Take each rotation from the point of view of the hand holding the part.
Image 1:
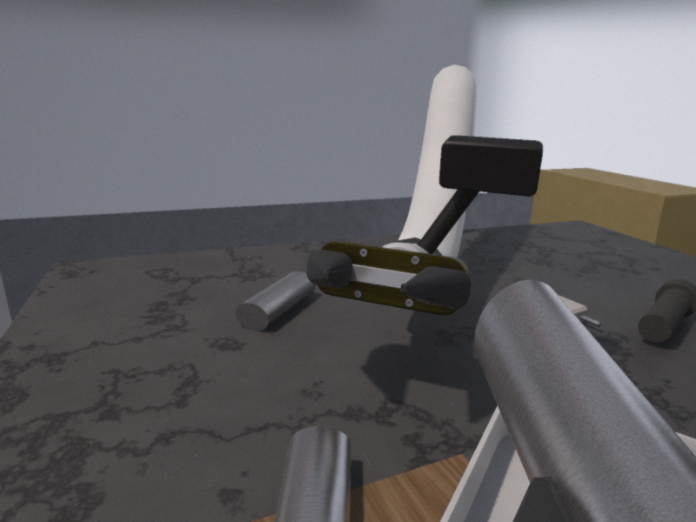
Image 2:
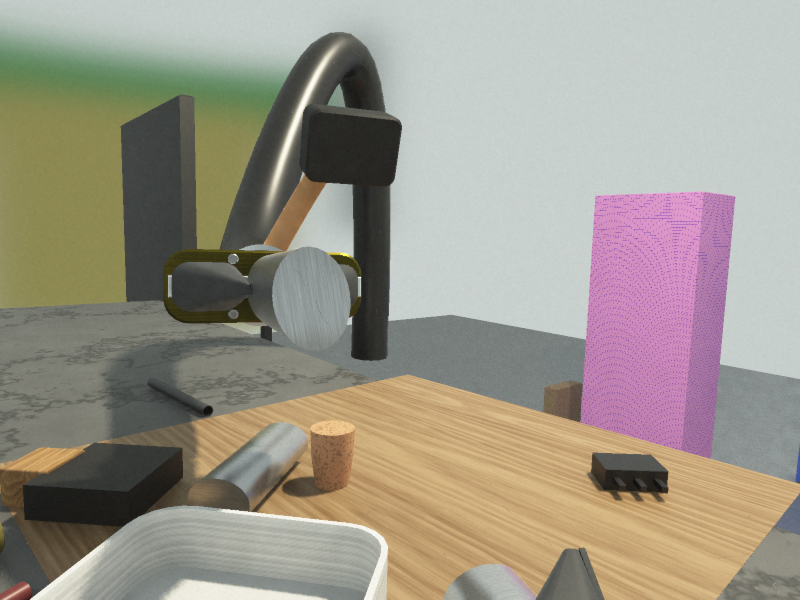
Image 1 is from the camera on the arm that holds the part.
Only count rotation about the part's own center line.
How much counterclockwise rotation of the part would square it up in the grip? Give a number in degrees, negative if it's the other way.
9.5

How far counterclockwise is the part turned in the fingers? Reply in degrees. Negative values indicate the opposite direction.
-9.5
